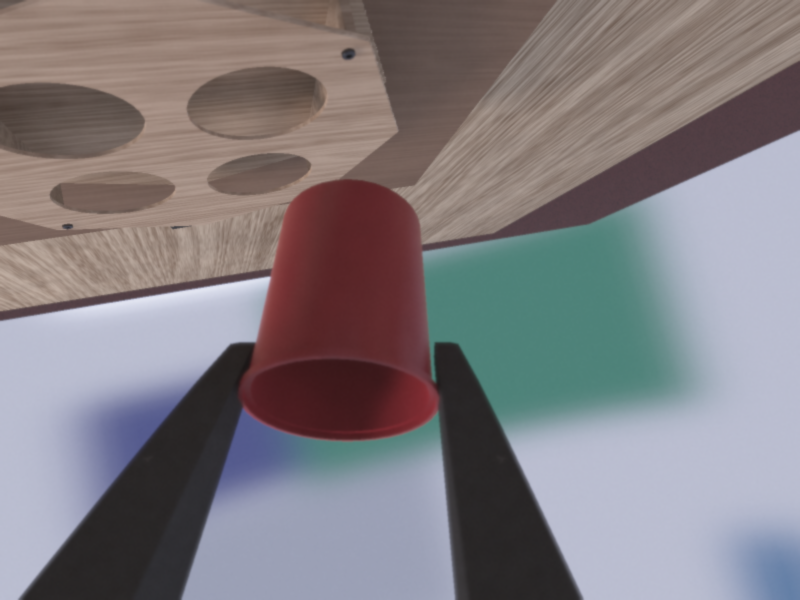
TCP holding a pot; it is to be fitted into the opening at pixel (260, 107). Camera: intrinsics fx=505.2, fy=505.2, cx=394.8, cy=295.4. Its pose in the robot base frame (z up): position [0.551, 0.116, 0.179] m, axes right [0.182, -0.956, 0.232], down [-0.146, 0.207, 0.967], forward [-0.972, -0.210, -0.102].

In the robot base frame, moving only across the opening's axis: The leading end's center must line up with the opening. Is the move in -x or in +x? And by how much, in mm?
-x, 12 mm
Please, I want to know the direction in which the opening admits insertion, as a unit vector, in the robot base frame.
[0.00, 0.00, -1.00]
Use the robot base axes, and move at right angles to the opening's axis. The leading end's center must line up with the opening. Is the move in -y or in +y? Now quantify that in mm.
+y, 20 mm
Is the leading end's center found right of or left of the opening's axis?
right
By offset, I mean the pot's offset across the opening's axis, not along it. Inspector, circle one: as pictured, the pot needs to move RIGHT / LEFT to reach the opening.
Left
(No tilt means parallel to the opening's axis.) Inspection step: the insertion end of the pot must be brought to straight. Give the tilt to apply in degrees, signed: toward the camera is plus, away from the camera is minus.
30.0°
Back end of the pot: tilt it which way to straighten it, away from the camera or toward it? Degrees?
Away from the camera, 30.0°
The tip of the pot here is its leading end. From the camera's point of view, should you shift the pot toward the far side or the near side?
The far side
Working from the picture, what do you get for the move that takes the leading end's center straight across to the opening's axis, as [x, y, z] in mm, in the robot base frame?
[-11.6, 19.6, 0.0]
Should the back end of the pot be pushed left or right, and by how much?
Right, 14.3°
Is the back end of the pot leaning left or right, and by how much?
Left, 14.3°
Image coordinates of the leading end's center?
(352, 232)
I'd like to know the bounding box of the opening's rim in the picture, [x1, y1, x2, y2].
[186, 66, 327, 139]
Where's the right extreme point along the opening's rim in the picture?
(327, 95)
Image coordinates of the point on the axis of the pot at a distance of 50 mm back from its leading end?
(342, 372)
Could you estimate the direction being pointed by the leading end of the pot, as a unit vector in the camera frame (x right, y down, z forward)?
[0.00, -0.80, 0.59]
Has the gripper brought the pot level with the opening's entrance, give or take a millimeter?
no
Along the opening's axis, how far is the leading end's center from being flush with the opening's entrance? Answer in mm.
52 mm
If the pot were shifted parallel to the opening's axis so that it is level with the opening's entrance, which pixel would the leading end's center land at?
(317, 82)
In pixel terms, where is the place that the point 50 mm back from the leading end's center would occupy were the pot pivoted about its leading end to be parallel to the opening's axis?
(388, 386)
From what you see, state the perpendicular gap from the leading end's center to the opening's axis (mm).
23 mm
